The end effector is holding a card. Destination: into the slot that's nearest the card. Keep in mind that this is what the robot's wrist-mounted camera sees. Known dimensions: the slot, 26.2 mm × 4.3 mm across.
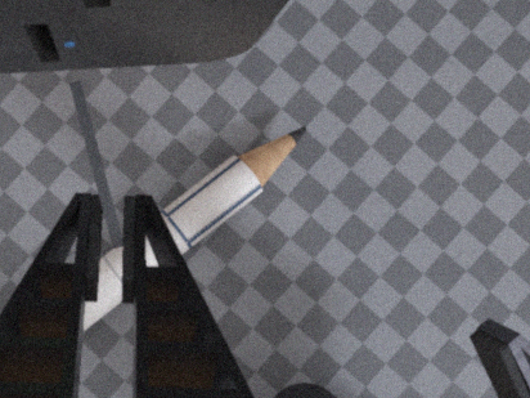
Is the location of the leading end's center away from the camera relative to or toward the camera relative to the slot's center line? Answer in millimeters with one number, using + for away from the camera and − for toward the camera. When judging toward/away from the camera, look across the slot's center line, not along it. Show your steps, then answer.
Leading end at x=78, y=94, slot at x=44, y=44
Gap along the axis ≈ 8.3 mm
Pushed straight in, it lands at x=76, y=54
Its miss has a component of 10.1 px away from the camera
Scale that way ≈ 1.35 px/mm
Offset = 10.1 / 1.35 = 7.5 mm
=> 7.5
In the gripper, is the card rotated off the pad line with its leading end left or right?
left
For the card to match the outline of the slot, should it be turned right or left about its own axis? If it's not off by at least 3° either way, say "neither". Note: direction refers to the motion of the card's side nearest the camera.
neither
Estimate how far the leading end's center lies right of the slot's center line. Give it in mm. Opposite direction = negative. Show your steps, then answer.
Leading end at x=78, y=94, slot at x=44, y=44
Gap along the axis ≈ 8.3 mm
Pushed straight in, it lands at x=76, y=54
Its miss has a component of 32.0 px right
Scale that way ≈ 5.02 px/mm
Offset = 32.0 / 5.02 = 6.4 mm
=> 6.4
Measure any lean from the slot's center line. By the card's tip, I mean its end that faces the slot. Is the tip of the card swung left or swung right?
It's swung left.
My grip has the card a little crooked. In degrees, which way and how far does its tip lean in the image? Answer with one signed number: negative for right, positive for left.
12°
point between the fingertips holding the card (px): x=113, y=207
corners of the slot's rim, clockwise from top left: x=22, y=24, x=47, y=23, x=61, y=61, x=41, y=62
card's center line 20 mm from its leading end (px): x=103, y=187
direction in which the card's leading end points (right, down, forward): [-0.26, -0.97, 0.01]
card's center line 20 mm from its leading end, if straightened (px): x=84, y=191
